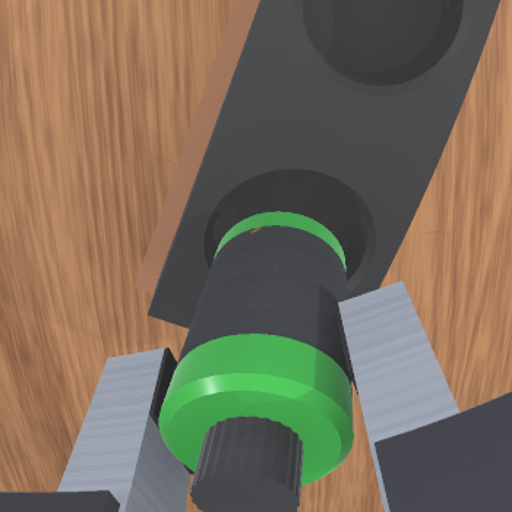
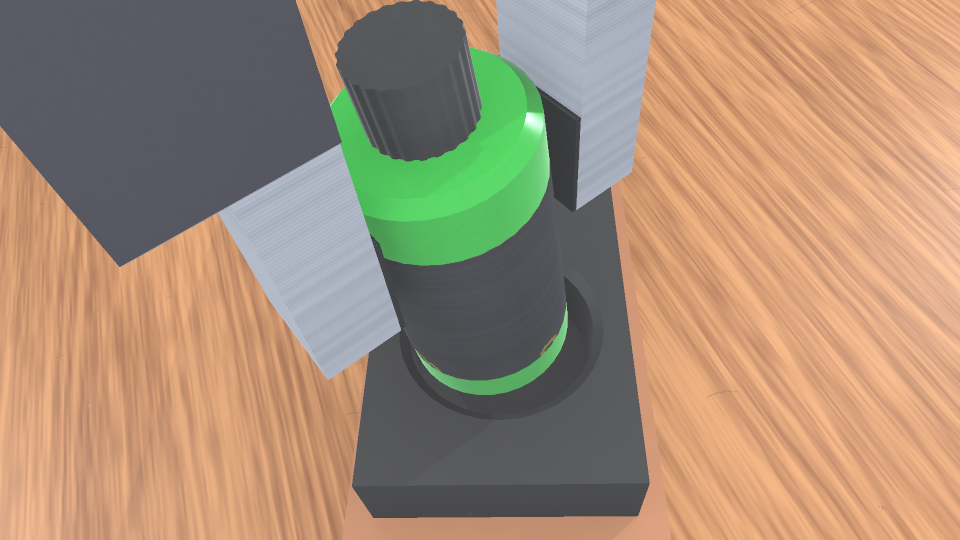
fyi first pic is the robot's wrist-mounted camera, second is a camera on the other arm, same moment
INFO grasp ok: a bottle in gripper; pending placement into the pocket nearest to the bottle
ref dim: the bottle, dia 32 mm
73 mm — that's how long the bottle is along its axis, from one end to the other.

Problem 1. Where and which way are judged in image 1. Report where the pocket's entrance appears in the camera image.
(290, 246)
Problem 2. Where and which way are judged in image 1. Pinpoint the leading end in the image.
(280, 263)
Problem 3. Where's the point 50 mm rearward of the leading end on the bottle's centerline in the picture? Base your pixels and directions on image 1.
(260, 403)
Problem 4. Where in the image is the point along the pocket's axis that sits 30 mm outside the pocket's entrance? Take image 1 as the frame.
(297, 312)
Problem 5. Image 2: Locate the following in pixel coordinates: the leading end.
(490, 326)
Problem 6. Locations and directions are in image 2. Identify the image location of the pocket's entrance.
(500, 324)
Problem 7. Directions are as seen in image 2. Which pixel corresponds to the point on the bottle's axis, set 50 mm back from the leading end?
(440, 168)
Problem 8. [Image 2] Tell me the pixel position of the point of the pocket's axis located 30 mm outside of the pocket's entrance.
(491, 236)
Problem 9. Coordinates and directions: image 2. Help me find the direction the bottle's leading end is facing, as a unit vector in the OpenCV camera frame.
[0.16, 0.53, 0.83]
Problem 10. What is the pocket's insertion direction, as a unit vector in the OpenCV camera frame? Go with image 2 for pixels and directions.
[0.08, 0.59, 0.80]
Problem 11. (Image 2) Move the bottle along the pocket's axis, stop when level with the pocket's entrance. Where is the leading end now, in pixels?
(492, 337)
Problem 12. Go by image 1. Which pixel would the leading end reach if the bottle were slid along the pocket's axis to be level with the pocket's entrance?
(280, 254)
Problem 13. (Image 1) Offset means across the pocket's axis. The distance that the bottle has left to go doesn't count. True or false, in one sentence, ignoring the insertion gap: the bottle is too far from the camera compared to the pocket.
True, it is too far from the camera.
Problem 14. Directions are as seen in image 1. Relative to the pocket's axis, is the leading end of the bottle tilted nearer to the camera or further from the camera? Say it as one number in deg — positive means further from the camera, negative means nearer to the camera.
-1
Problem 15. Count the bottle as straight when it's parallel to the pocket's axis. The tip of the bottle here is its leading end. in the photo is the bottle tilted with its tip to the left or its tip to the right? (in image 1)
right
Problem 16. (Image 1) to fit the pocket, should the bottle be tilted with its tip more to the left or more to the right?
left
